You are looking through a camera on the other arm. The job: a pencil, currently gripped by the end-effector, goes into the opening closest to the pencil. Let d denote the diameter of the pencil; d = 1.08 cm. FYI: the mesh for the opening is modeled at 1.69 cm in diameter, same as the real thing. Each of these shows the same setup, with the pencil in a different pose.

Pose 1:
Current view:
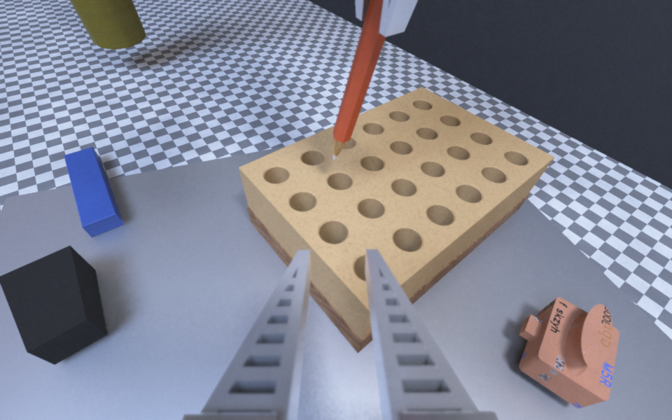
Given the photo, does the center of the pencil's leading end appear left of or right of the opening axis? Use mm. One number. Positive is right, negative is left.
-4.7
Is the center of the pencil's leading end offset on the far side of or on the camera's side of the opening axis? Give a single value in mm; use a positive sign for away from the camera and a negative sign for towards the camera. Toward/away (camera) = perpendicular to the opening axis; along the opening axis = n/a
-5.3
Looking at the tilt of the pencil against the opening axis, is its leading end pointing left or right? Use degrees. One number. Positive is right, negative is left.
-11
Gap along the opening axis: 22.0 mm

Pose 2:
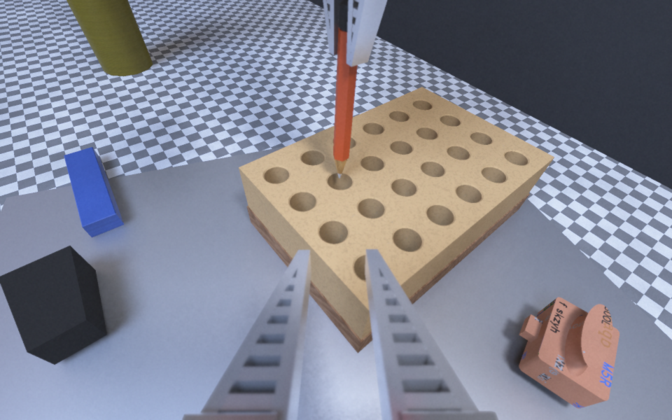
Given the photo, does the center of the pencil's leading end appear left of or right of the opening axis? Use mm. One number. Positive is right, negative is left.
-0.5
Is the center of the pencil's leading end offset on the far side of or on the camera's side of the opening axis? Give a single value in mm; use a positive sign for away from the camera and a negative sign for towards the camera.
2.5
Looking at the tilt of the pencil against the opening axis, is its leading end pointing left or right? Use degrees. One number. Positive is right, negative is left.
0
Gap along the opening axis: 0.1 mm

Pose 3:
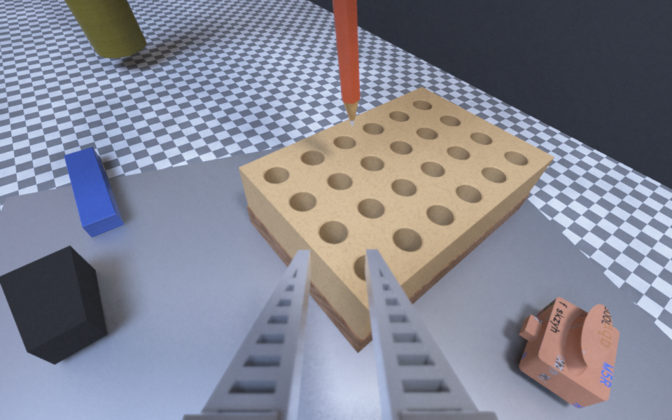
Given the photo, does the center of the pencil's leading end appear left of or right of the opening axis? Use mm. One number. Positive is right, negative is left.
5.0
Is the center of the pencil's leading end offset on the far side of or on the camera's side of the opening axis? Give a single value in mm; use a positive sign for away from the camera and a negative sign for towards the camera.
4.3
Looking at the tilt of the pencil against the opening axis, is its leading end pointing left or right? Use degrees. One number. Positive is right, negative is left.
7
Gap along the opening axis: 40.7 mm

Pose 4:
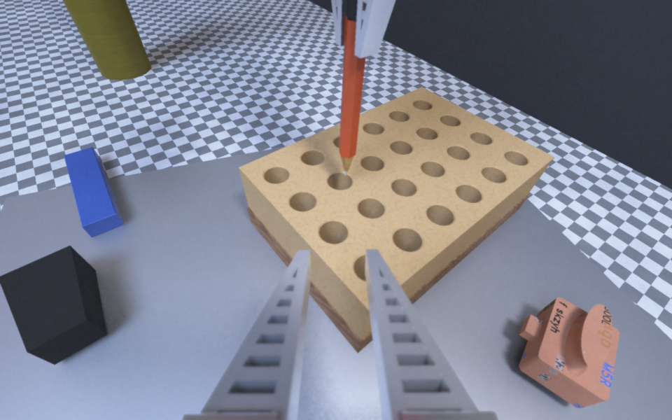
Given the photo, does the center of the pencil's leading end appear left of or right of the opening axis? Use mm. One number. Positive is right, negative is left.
3.4
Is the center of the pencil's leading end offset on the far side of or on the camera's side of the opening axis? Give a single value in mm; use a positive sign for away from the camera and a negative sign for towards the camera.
-2.5
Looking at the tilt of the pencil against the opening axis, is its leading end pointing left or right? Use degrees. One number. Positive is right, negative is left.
1
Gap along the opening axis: 7.7 mm

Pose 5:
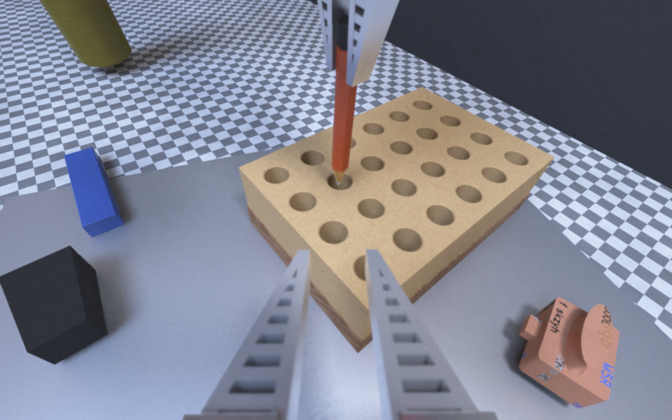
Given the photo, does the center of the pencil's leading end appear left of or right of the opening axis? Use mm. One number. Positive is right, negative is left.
-0.9
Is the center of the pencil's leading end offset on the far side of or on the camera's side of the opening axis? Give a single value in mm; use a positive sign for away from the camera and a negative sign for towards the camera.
-4.9
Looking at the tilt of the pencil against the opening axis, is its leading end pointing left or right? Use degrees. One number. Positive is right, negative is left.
0
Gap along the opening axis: 0.2 mm

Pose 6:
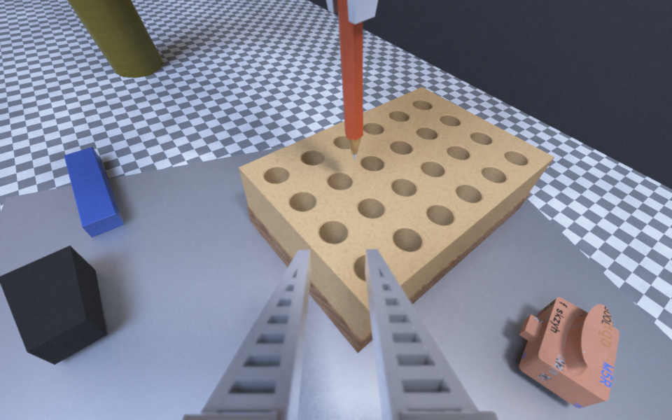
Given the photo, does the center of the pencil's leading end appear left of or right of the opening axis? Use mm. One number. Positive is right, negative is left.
8.1
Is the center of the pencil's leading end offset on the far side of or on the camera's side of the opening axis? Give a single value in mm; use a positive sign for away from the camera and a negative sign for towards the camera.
-4.6
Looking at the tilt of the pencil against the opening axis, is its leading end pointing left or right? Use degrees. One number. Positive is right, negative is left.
6
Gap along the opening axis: 23.4 mm

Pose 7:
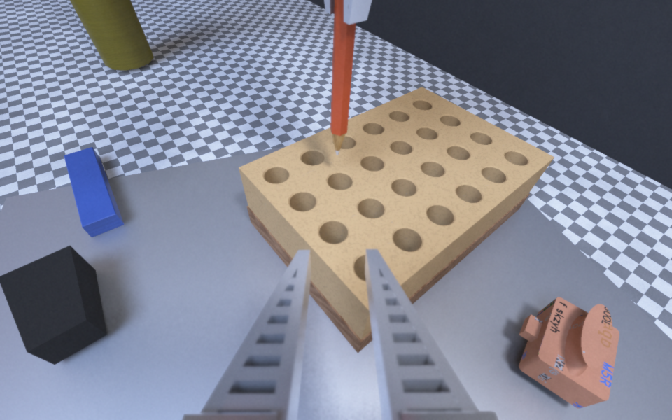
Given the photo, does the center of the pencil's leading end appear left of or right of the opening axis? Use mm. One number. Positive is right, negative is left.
-2.9
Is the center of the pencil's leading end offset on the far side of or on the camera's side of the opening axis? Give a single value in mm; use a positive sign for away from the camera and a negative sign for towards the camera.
5.5
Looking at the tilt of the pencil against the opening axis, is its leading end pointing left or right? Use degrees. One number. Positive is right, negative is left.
0
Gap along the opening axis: 17.0 mm

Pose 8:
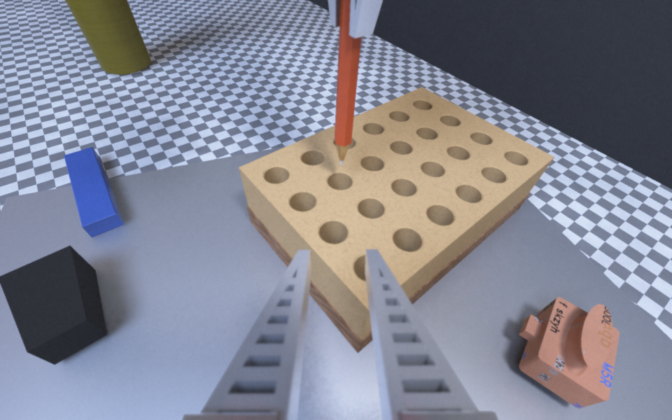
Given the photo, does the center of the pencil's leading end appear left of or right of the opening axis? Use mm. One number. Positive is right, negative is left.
0.0
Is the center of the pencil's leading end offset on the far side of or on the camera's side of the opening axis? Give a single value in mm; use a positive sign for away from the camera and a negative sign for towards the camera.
0.0
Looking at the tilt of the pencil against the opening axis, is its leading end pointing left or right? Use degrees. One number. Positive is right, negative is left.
0
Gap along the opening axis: 13.5 mm
